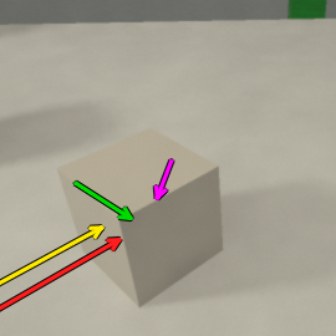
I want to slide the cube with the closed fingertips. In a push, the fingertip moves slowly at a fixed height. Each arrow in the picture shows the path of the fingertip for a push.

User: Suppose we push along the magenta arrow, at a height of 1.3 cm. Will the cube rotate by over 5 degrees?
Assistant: No.
